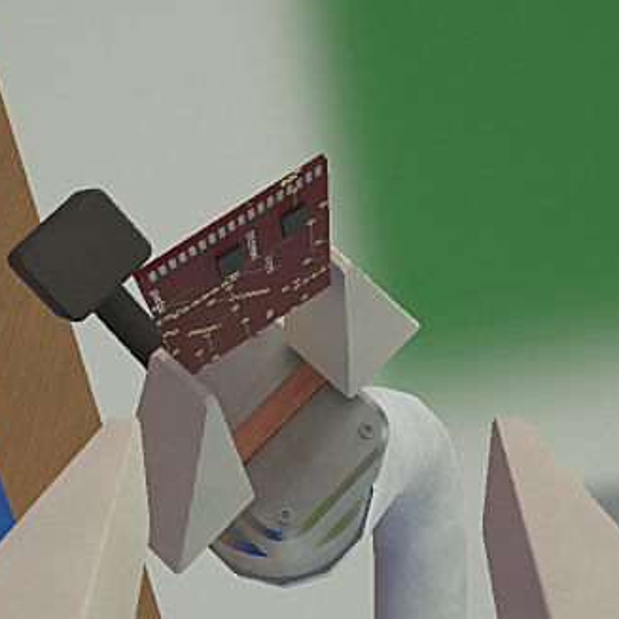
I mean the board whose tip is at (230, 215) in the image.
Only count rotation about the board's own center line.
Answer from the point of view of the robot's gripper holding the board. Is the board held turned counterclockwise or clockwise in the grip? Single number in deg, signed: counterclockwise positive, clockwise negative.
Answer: 12
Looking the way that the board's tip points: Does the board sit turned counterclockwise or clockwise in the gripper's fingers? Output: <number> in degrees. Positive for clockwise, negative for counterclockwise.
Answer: -12
